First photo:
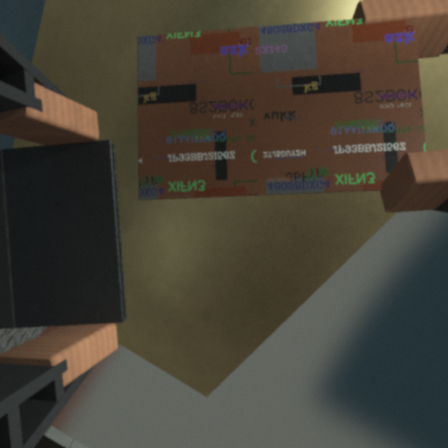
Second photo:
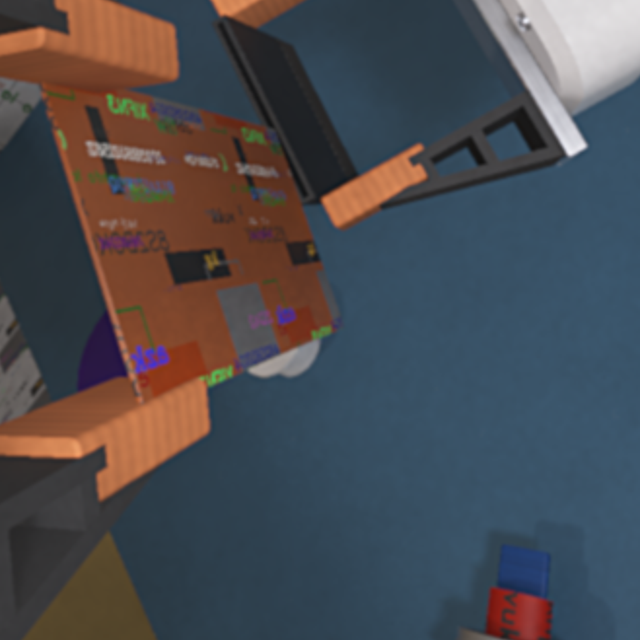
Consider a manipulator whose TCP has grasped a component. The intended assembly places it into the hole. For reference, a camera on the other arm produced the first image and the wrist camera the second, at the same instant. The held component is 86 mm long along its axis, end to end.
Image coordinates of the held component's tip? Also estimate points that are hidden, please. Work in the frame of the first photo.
[138, 116]
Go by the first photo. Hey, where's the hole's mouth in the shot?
[119, 231]
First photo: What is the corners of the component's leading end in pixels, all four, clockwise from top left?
[137, 40], [137, 41], [139, 196], [138, 195]
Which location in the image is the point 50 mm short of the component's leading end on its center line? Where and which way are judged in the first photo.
[298, 106]
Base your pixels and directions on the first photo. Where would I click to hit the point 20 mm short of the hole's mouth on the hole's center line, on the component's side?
[180, 227]
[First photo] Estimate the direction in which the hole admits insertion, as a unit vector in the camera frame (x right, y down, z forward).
[-1.00, 0.07, 0.07]
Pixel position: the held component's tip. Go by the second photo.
[307, 227]
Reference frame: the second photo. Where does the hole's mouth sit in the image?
[261, 108]
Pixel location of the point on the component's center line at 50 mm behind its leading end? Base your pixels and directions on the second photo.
[210, 230]
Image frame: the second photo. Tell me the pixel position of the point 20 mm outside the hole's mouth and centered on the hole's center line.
[227, 100]
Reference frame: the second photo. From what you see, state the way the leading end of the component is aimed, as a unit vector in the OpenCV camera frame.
[0.34, 0.00, 0.94]
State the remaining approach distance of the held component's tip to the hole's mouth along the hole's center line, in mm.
8.7 mm
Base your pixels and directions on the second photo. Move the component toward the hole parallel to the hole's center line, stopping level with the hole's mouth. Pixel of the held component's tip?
[320, 225]
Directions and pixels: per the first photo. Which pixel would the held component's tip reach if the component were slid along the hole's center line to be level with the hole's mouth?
[111, 119]
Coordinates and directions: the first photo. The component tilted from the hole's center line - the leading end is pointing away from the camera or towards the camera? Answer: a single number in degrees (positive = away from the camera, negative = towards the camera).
1
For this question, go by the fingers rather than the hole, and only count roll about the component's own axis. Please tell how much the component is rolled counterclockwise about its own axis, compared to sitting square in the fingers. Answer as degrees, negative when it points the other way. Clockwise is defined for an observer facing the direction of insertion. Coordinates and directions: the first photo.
16
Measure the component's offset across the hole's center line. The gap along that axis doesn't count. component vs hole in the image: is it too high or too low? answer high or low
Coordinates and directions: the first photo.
high
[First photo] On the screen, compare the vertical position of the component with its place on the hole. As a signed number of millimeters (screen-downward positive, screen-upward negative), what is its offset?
-35.5 mm
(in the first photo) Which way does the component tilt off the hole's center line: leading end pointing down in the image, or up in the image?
Up
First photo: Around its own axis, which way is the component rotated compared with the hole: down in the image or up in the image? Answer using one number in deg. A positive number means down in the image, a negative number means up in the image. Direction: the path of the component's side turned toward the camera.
-7
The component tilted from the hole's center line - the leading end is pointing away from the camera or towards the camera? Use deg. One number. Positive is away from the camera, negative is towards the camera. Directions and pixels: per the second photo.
0
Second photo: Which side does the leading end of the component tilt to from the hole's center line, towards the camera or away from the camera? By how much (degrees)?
0°
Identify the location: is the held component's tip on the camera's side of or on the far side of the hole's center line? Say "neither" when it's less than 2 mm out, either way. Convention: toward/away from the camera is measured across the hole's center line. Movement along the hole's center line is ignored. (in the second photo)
Camera's side
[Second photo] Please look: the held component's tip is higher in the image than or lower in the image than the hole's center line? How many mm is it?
Lower, 30.6 mm
